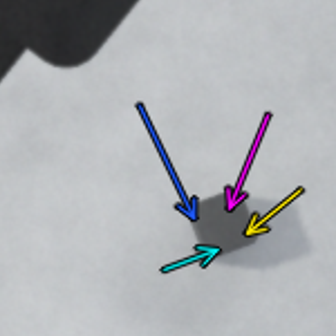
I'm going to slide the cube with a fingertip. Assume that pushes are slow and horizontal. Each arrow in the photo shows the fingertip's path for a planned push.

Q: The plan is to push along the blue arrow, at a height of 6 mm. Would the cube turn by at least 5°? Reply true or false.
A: true
